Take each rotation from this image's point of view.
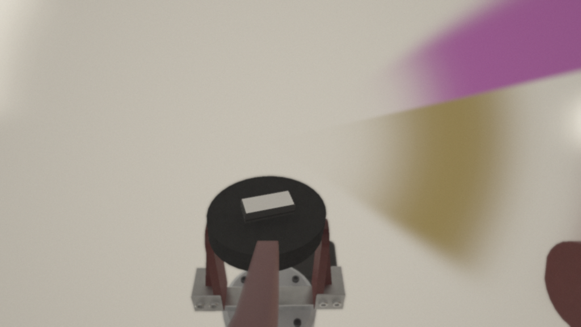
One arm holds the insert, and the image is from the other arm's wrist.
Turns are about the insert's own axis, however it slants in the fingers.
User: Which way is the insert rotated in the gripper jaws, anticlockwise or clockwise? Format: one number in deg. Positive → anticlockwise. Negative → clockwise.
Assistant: +16.4
